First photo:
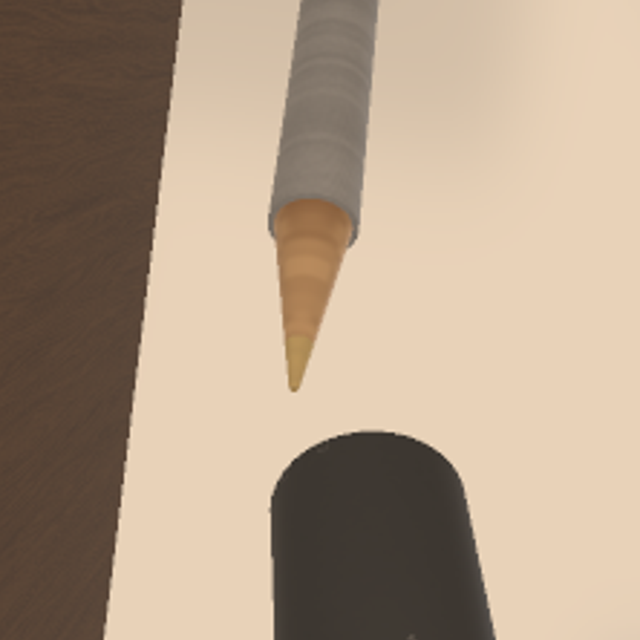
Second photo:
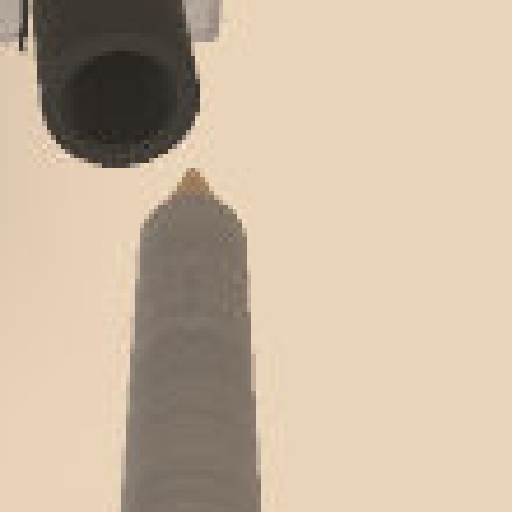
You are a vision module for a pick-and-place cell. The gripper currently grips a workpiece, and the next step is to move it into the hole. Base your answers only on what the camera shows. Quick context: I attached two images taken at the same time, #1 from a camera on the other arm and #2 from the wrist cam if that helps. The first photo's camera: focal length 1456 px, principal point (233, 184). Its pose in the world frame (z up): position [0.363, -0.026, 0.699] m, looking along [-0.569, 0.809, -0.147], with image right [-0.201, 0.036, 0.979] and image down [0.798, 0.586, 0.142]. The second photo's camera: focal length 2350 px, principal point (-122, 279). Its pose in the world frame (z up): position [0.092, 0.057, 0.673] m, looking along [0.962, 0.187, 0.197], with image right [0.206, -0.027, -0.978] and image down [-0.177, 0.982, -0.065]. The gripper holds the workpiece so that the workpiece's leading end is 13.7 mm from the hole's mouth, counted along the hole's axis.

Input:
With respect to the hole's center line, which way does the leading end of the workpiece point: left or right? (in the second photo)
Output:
right
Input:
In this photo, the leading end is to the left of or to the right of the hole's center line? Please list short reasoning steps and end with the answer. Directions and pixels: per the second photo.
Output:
Leading end at (192, 171), hole at (121, 102)
Gap along the axis ≈ 13.7 mm
Pushed straight in, it lands at (177, 91)
Its miss has a component of 57.4 px right
Scale that way ≈ 10.54 px/mm
Offset = 57.4 / 10.54 = 5.4 mm
Answer: right
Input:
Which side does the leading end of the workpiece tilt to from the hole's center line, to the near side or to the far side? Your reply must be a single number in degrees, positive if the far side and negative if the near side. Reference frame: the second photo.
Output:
17
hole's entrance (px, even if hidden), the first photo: (367, 505)
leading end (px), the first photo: (294, 388)
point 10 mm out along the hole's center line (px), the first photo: (358, 426)
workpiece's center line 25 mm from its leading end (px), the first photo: (317, 188)
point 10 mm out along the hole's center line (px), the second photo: (130, 159)
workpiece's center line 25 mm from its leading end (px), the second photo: (192, 266)
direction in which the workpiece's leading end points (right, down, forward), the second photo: [0.13, -0.35, 0.93]
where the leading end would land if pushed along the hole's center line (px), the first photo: (300, 494)
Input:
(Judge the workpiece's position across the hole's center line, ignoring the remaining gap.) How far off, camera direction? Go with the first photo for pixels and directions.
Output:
1.7 mm too close to the camera.
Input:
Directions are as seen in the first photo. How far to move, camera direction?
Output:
1.7 mm away from the camera.
